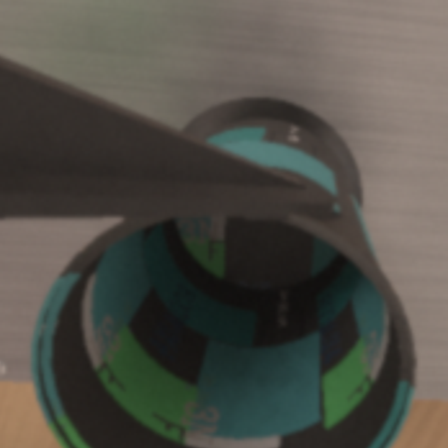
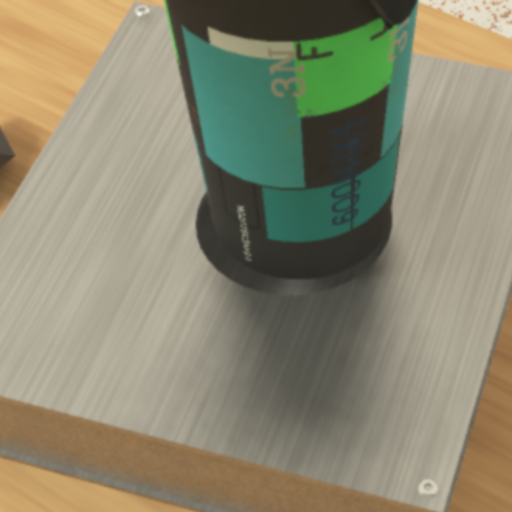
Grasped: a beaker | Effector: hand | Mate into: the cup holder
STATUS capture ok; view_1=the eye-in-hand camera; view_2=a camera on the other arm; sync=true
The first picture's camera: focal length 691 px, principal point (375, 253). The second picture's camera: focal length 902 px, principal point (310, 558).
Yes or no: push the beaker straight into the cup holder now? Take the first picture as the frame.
Yes. It's lined up and straight, so push it straight in.

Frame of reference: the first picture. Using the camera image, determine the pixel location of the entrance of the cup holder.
(262, 198)

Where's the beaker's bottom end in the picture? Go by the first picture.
(264, 208)

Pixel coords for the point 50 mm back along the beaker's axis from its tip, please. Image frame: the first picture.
(250, 276)

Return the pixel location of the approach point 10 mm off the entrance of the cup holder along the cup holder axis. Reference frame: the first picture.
(259, 208)

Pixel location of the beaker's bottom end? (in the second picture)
(301, 210)

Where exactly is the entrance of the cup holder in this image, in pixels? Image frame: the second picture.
(293, 218)

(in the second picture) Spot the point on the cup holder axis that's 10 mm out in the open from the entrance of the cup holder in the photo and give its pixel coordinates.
(292, 192)

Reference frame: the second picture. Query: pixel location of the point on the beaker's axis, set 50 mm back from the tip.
(294, 59)

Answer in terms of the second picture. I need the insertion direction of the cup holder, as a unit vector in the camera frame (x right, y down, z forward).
[0.03, 0.43, 0.90]

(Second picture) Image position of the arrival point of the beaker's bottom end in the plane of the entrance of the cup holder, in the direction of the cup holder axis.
(302, 218)

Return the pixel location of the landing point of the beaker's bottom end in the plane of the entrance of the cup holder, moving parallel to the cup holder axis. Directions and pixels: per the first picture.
(264, 205)
